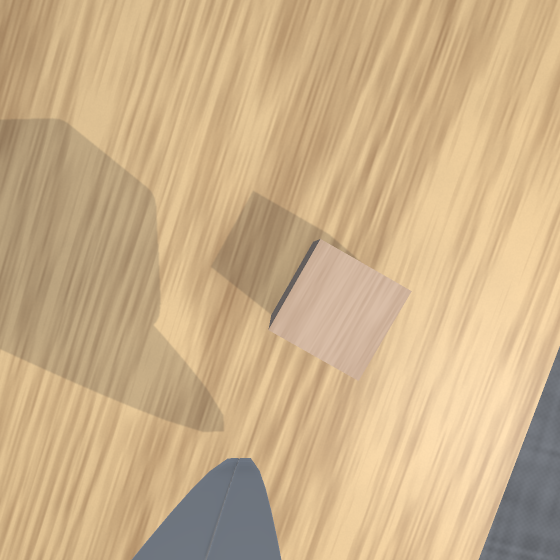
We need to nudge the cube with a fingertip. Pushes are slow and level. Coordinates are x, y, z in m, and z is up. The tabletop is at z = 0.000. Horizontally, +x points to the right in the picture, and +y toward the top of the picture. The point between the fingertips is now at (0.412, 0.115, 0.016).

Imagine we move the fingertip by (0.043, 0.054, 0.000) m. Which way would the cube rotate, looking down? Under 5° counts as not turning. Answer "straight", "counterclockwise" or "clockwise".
counterclockwise
